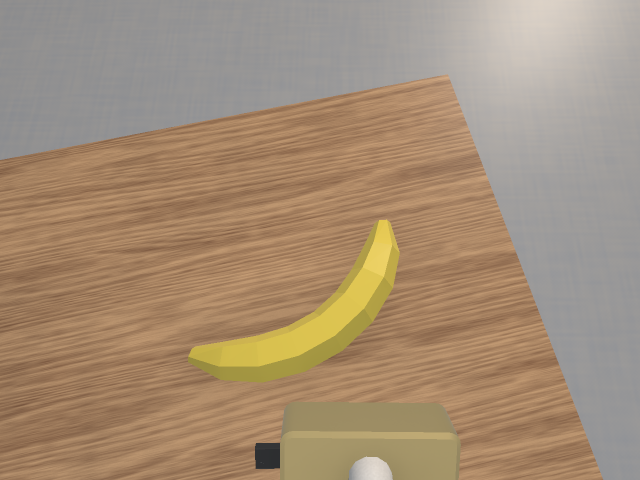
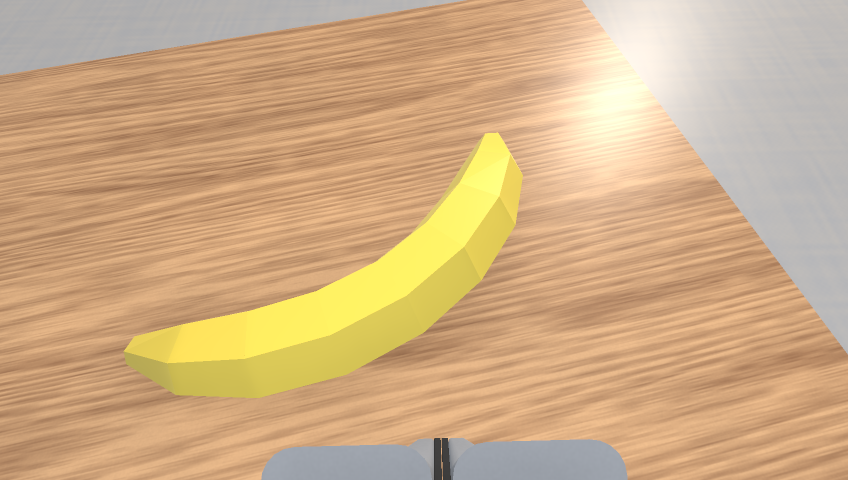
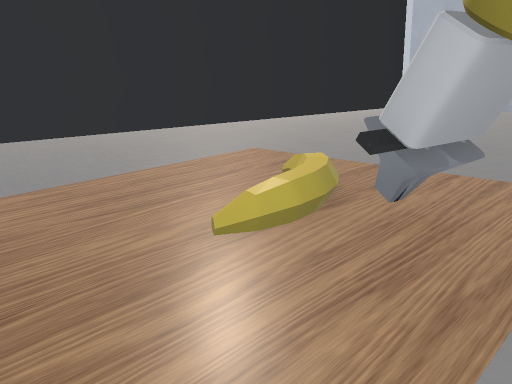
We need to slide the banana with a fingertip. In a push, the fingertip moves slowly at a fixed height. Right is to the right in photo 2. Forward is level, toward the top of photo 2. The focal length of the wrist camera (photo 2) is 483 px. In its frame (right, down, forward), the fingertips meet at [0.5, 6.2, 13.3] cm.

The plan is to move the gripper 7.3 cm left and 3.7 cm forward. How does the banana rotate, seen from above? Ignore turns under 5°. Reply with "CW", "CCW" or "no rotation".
CW

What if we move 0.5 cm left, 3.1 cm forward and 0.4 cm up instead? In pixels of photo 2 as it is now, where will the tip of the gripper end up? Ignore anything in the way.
[424, 352]

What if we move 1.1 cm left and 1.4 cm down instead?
[405, 472]
